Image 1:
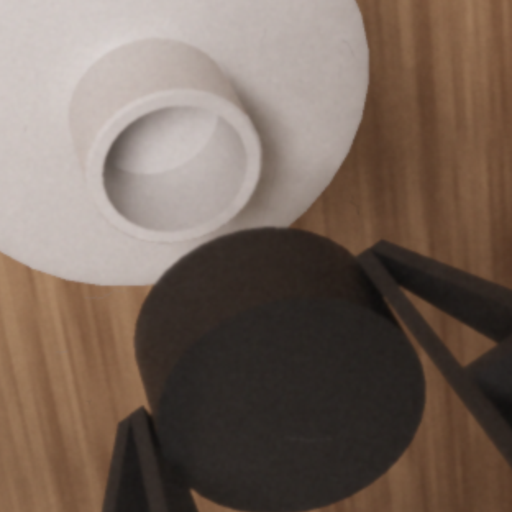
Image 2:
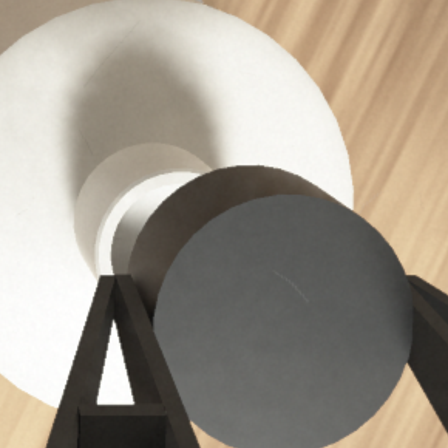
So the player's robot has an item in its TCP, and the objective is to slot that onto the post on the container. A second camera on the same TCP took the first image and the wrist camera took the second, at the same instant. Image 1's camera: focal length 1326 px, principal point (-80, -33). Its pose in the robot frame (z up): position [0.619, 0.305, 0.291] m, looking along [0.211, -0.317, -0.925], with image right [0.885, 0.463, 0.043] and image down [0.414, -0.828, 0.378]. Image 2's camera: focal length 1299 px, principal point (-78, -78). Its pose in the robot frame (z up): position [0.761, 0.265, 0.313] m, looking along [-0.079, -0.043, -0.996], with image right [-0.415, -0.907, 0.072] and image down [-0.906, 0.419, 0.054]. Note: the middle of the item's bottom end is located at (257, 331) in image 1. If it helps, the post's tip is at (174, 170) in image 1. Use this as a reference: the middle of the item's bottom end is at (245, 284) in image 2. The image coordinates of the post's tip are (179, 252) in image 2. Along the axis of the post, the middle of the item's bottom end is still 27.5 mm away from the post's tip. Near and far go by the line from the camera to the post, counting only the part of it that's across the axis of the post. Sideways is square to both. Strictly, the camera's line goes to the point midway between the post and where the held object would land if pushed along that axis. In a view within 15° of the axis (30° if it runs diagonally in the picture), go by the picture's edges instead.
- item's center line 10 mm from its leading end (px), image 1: (283, 392)
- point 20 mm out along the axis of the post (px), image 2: (225, 305)
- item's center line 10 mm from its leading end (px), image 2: (276, 316)
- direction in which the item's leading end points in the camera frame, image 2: [-0.07, -0.06, 1.00]
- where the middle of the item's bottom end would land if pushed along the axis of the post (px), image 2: (178, 215)
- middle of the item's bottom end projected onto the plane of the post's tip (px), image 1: (197, 195)
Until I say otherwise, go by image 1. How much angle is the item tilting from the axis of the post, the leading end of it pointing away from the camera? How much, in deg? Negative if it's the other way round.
0
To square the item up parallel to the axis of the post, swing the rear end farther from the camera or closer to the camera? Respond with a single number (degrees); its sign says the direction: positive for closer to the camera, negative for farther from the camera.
0
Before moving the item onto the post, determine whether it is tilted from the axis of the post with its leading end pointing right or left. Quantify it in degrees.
0°
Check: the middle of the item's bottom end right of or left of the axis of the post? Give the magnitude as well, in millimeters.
right, 1.3 mm
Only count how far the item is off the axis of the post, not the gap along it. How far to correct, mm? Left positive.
1.3 mm
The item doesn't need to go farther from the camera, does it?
No, it doesn't.
